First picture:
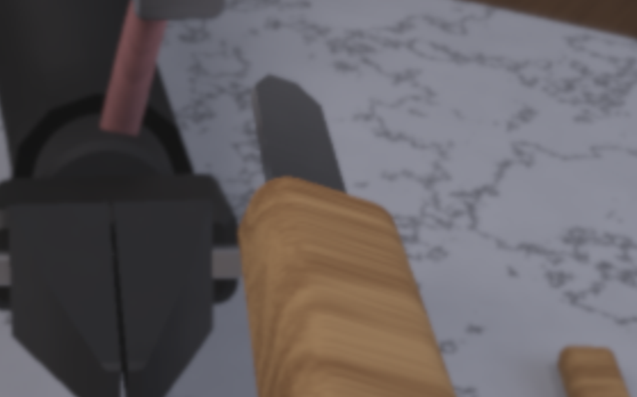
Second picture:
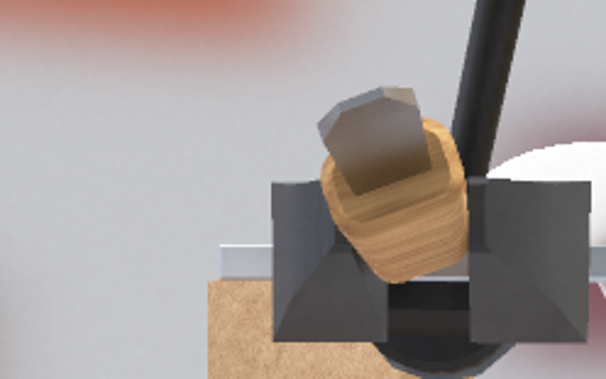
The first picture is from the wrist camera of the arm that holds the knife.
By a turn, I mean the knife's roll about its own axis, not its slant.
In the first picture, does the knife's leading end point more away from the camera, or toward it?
away
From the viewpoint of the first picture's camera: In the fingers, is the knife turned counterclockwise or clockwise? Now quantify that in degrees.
clockwise, 19 degrees
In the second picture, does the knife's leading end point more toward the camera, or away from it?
toward
